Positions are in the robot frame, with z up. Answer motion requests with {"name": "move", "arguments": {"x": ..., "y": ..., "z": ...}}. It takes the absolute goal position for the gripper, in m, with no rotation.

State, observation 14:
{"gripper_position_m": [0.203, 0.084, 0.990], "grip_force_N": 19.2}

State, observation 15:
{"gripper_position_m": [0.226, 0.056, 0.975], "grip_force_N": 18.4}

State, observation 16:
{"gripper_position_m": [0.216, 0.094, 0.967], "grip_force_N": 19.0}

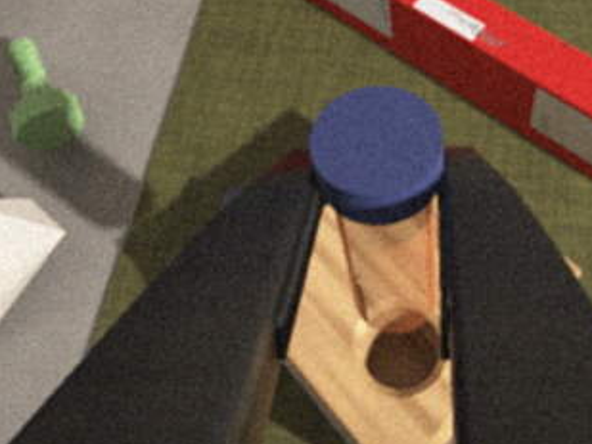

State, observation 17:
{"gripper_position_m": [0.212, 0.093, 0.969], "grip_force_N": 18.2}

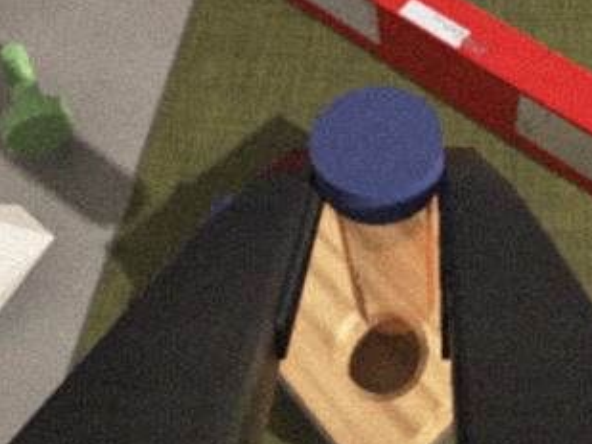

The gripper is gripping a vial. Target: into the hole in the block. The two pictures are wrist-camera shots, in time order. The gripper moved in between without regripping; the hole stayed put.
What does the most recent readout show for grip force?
18.2 N
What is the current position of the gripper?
[0.212, 0.093, 0.969]
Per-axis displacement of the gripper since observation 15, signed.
[-0.014, 0.037, -0.006]
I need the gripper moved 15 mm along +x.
{"name": "move", "arguments": {"x": 0.227, "y": 0.093, "z": 0.969}}
